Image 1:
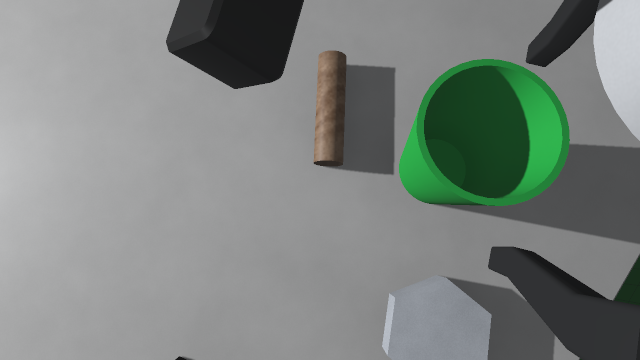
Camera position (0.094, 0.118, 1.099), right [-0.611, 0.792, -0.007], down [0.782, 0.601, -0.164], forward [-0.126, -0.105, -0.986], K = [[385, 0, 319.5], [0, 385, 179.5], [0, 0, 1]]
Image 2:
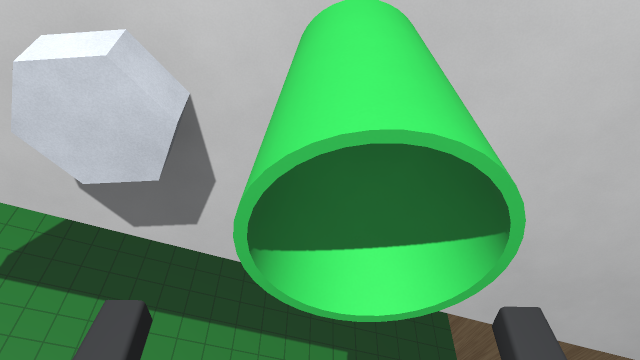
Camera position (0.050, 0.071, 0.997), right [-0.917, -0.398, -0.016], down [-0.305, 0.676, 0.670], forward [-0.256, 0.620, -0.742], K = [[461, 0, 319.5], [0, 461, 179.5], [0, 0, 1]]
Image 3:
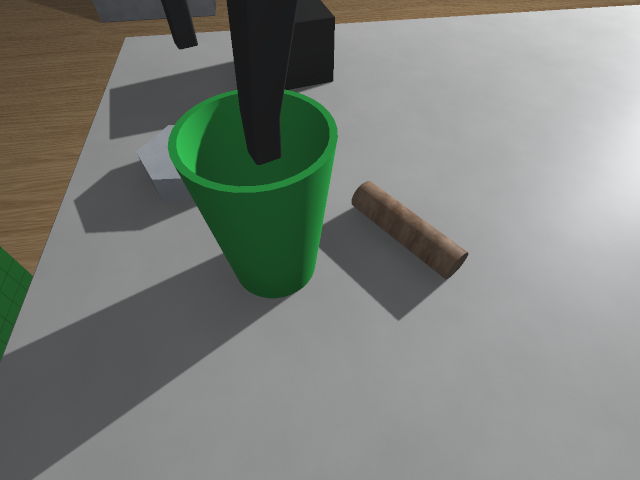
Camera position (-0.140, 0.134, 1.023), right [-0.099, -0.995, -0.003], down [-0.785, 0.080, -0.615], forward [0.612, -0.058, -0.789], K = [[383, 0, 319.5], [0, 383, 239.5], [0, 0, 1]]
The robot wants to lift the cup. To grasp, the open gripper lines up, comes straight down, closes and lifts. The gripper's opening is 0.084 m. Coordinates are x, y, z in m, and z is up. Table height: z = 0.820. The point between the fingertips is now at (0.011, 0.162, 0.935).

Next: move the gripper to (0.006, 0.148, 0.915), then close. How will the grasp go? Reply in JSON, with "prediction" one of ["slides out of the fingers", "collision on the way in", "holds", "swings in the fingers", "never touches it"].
{"prediction": "holds"}
